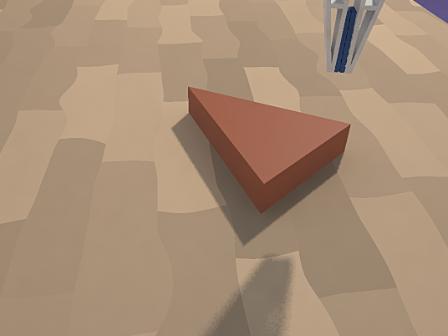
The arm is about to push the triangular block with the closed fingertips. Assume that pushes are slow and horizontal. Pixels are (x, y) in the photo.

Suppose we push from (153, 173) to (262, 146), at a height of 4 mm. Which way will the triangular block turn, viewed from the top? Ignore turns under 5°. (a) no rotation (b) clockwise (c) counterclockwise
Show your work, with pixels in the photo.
In the photo, it goes mostly right.
The center of mass is at (263, 140). Projected to the push's height, it's at (262, 147).
The push's line passes through the center of mass.
Pushing right, through the center of mass, slides it with almost no turn.
Answer: a
